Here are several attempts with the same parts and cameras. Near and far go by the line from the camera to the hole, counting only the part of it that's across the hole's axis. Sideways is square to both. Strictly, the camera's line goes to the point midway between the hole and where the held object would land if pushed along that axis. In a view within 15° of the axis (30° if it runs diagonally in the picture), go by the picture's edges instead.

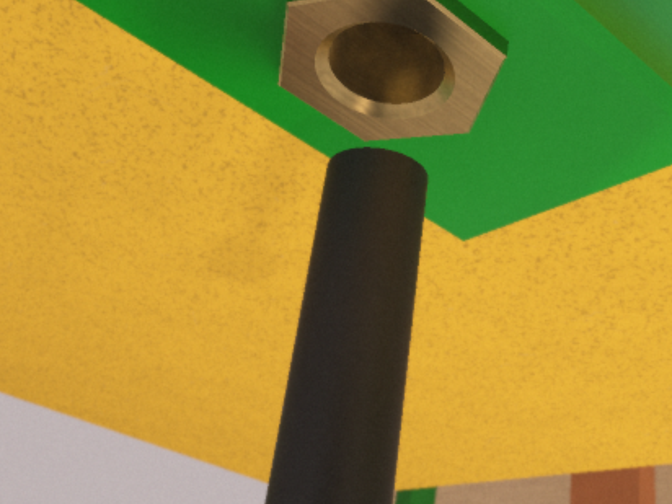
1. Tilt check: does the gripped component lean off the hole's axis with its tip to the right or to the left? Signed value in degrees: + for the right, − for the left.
-3

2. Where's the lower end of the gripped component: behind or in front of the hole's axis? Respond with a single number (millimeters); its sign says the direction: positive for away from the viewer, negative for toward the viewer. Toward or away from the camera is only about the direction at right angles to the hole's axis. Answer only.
4

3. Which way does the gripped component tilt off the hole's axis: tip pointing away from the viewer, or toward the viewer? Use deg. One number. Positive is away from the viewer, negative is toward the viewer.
-4

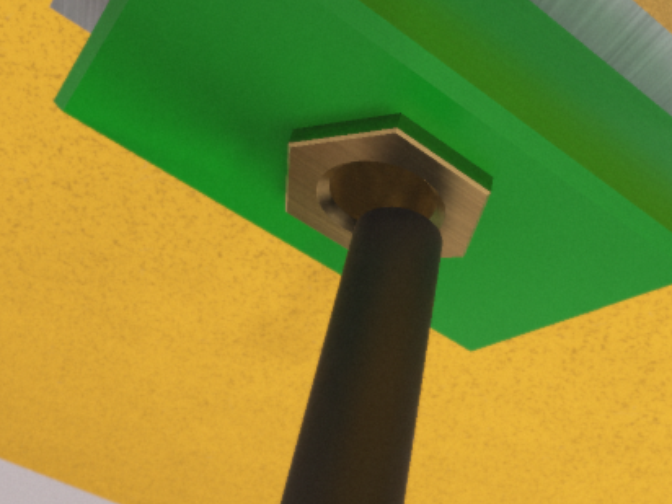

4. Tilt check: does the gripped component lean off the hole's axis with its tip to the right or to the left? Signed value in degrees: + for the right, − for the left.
-1

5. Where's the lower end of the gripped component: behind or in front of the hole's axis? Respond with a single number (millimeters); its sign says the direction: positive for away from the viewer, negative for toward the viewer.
4

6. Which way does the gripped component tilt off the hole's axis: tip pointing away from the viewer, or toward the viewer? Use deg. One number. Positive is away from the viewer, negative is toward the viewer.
8

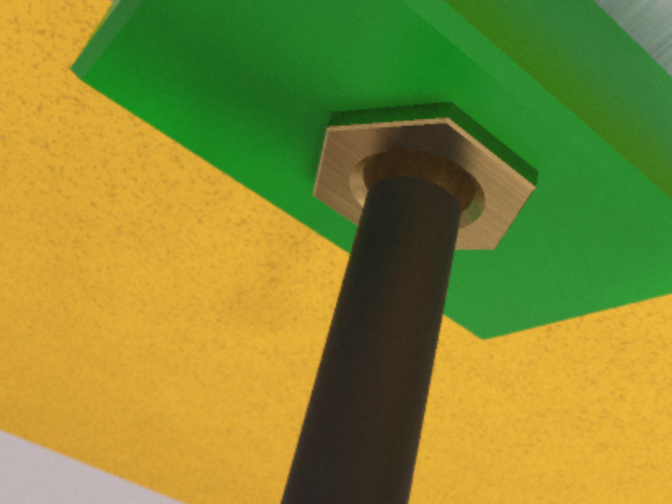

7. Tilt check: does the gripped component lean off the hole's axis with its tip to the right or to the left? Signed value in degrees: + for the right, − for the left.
0

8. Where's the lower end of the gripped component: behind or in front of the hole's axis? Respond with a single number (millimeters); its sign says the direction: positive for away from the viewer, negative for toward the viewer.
0

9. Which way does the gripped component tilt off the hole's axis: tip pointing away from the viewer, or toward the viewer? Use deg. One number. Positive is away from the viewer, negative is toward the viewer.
0

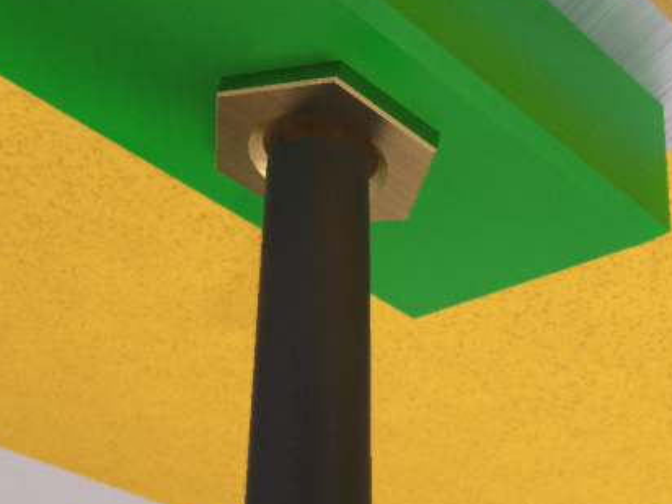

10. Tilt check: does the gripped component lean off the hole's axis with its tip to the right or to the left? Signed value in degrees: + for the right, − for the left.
-13

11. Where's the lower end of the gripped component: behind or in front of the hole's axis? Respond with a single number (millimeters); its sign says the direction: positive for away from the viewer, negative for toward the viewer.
-2

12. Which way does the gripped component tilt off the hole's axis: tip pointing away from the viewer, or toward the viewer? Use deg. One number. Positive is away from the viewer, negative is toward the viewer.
-7

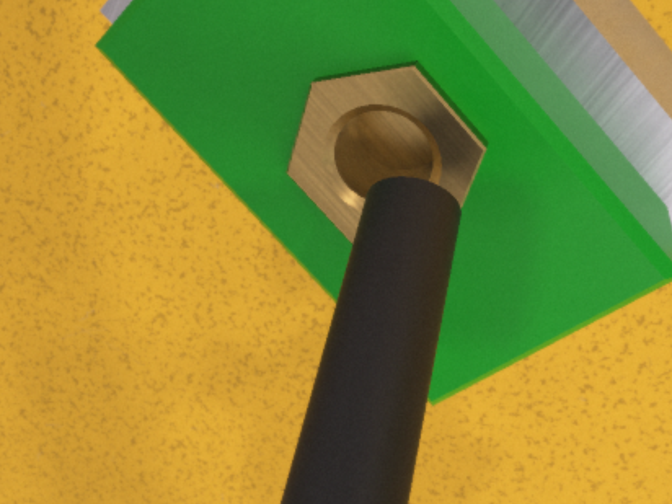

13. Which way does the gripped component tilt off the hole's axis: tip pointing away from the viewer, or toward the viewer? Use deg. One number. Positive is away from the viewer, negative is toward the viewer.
-25

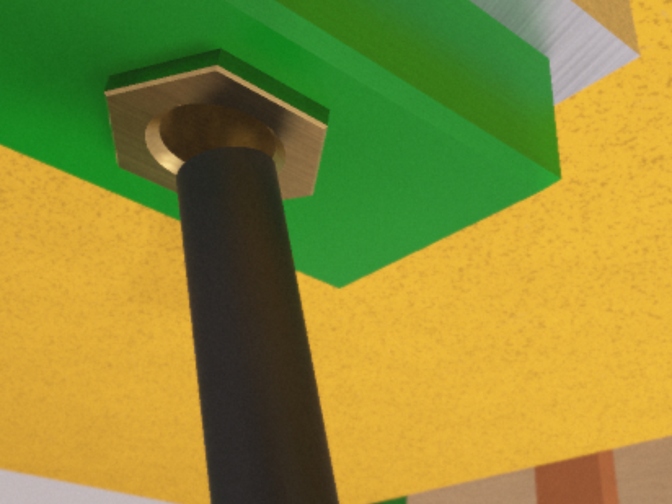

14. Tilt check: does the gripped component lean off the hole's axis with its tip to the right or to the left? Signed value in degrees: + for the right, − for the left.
-17

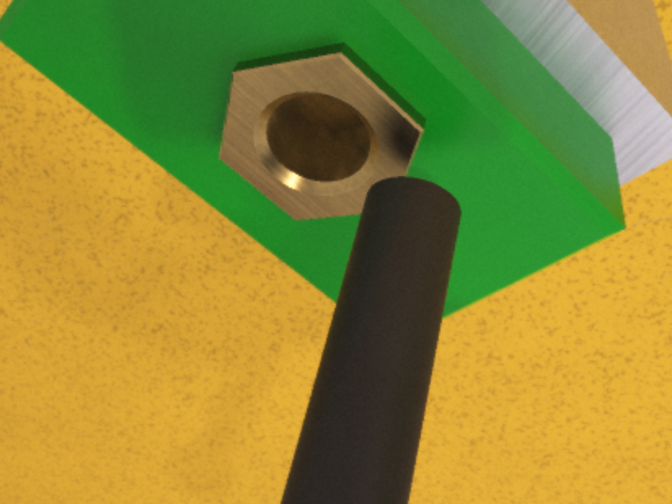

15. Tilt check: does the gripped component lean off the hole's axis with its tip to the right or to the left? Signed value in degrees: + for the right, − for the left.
1

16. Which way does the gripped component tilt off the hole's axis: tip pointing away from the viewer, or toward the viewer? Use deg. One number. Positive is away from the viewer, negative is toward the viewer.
-14

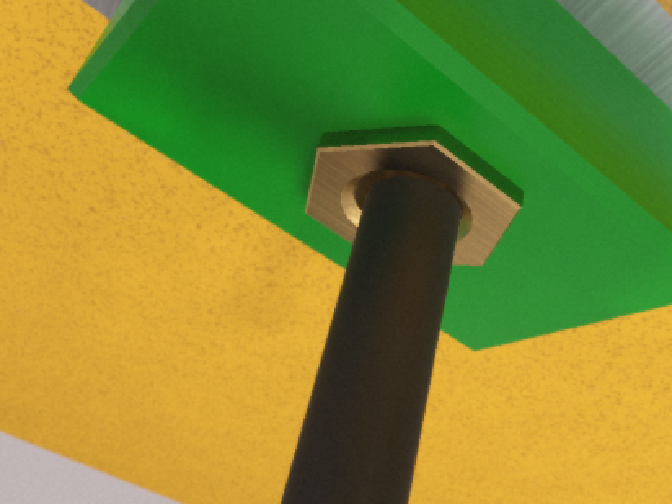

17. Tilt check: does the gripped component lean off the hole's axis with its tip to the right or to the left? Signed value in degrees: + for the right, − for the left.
0

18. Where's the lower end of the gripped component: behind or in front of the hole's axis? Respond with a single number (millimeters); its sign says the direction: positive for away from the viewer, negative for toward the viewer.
-3

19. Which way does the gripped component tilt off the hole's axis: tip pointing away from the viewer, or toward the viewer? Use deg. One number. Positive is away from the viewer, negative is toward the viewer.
0
